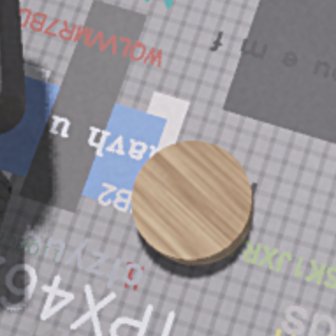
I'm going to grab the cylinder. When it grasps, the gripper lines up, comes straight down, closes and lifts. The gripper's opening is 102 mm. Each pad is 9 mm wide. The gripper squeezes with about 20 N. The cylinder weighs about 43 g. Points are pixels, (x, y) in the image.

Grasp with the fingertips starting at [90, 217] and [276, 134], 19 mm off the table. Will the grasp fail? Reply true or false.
false
